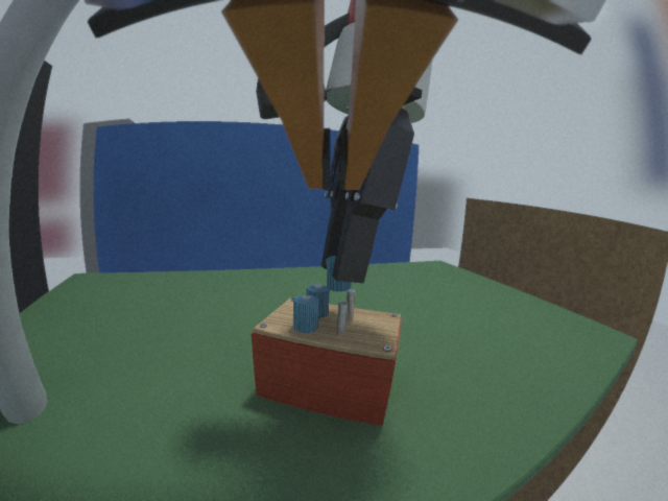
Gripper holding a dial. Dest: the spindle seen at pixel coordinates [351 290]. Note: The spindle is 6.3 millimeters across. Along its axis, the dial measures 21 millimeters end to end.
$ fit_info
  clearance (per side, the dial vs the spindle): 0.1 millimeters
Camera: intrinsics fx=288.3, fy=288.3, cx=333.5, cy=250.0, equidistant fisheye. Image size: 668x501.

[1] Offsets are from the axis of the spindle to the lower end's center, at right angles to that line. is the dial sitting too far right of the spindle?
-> no

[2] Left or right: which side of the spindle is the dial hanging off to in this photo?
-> left
